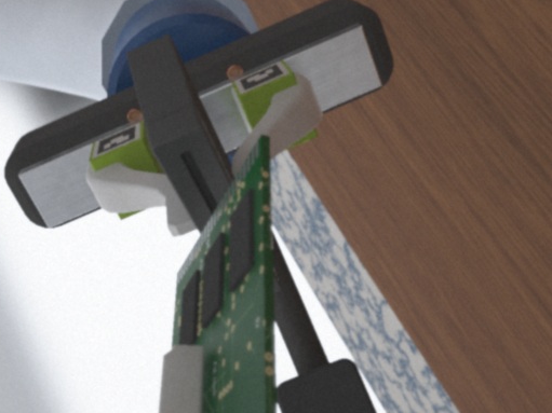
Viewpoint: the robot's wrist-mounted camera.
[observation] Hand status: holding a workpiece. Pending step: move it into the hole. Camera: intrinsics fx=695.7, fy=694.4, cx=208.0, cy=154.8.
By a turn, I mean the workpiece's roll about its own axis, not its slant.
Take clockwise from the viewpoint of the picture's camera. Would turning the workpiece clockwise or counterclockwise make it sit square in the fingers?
counterclockwise
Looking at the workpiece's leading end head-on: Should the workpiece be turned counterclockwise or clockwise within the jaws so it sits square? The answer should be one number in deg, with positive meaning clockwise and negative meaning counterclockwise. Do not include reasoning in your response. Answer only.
+19
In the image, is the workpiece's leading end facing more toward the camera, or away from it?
away
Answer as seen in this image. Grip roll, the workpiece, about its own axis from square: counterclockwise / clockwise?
clockwise
